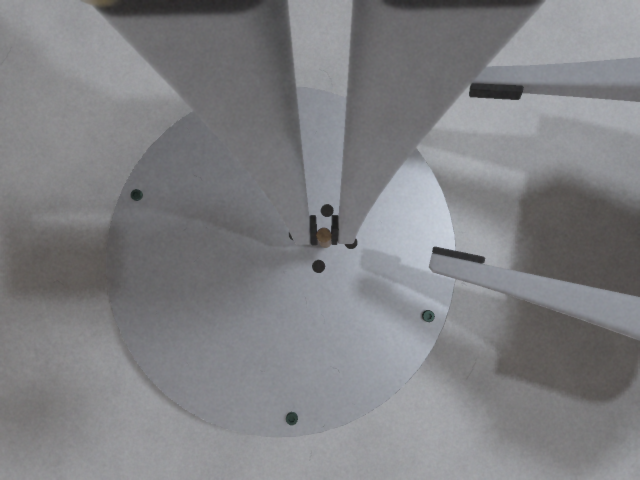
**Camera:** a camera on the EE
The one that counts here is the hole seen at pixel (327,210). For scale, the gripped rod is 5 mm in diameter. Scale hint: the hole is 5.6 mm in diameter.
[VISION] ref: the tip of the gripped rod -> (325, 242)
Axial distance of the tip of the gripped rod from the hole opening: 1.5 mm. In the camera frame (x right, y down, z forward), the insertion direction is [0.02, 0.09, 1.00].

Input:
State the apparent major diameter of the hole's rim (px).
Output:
13 px
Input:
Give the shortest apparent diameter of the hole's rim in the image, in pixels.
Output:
13 px
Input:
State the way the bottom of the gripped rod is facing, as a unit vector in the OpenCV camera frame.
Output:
[0.04, 0.08, 1.00]
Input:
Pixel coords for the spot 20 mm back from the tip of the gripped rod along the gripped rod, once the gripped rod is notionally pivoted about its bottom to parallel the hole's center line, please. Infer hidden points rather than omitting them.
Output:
(325, 237)
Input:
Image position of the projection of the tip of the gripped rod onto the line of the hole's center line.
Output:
(327, 210)
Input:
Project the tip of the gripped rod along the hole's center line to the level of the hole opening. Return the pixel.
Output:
(325, 242)
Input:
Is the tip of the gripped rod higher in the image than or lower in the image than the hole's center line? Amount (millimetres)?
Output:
lower, 13 mm
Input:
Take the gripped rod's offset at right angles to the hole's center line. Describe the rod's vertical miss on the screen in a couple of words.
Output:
Too far down
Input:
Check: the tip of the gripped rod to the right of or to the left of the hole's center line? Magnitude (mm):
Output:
left, 1 mm
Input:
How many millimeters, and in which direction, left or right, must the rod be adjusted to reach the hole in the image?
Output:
1 mm, right
